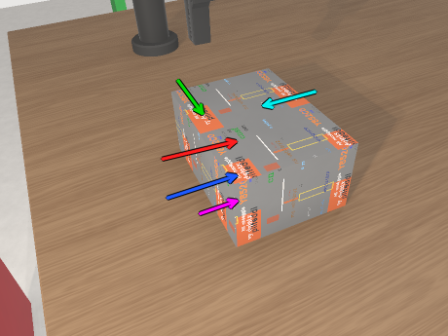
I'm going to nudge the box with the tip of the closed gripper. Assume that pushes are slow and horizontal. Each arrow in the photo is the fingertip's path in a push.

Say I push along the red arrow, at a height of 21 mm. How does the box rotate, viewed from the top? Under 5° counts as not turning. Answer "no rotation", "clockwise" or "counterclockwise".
clockwise
